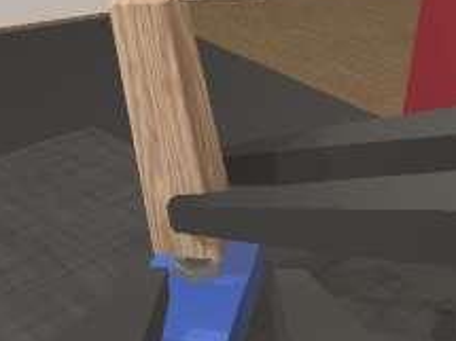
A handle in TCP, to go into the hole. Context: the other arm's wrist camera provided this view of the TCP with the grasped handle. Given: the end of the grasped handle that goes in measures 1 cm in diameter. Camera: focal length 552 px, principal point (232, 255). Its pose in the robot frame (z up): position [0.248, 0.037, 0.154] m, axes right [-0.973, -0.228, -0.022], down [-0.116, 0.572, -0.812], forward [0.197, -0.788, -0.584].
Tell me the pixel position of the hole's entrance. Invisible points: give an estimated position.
(197, 257)

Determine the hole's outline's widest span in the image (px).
28 px

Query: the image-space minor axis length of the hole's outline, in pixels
16 px

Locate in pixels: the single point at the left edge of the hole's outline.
(183, 258)

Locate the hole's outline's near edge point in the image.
(198, 265)

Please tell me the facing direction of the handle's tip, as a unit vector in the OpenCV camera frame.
[0.11, 0.72, 0.69]

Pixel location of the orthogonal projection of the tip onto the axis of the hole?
(197, 251)

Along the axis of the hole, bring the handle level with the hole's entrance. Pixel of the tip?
(200, 258)

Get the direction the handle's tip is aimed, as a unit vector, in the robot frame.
[-0.05, -0.15, -0.99]

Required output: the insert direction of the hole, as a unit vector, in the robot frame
[0.00, 0.00, -1.00]

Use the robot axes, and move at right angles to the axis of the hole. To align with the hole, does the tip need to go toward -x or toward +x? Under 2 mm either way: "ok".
ok

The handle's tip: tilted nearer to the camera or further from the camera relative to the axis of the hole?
further

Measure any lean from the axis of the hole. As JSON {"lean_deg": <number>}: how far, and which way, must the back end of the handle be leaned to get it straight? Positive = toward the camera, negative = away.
{"lean_deg": -7}

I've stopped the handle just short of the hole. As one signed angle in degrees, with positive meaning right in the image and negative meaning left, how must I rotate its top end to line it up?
6°

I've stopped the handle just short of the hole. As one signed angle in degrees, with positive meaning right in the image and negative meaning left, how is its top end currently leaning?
-6°

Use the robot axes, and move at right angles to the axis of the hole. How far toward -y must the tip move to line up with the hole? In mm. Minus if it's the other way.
1

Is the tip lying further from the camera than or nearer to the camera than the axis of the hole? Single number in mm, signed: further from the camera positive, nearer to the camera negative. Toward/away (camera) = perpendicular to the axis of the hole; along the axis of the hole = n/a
-1
